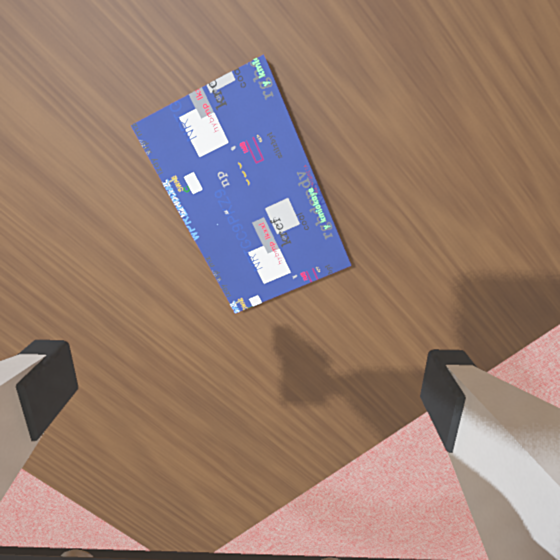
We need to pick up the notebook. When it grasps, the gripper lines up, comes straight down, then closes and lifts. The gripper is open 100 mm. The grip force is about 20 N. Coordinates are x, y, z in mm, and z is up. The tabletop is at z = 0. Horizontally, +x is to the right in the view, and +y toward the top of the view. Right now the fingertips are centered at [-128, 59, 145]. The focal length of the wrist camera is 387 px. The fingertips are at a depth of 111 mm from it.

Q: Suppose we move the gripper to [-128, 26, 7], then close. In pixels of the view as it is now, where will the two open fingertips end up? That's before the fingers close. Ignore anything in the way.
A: [193, 285] and [347, 288]

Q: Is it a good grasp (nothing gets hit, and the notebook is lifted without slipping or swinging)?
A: No
